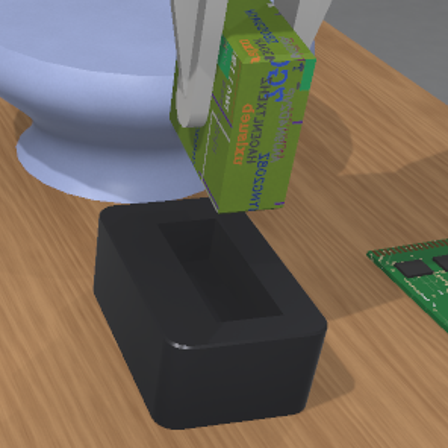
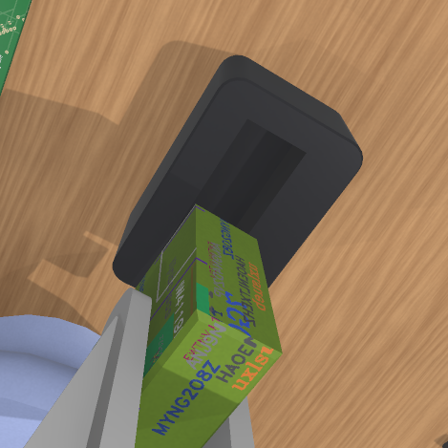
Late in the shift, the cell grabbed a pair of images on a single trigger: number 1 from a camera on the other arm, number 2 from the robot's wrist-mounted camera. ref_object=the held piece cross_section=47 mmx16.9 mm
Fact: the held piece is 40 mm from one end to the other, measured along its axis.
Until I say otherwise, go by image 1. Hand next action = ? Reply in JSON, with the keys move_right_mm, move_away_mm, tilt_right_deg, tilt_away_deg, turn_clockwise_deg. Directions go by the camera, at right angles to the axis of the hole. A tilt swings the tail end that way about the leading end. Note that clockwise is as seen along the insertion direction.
{"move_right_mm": 3.0, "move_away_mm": -18.2, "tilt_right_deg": 0, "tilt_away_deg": 5, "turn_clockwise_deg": -3}
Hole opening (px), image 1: (216, 266)
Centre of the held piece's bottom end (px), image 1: (222, 163)
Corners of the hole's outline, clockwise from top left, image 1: (156, 223), (215, 218), (284, 315), (216, 322)
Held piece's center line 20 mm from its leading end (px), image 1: (233, 92)
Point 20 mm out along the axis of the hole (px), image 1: (228, 198)
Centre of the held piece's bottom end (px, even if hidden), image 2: (172, 293)
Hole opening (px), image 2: (228, 207)
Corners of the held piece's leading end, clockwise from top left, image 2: (197, 207), (250, 238), (150, 369), (98, 345)
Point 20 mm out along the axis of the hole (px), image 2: (228, 248)
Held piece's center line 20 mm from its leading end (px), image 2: (168, 350)
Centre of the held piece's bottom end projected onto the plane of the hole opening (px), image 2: (179, 247)
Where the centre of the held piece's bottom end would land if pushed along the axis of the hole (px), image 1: (211, 230)

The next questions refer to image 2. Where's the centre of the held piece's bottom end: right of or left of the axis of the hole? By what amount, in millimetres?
Left, 12.2 mm
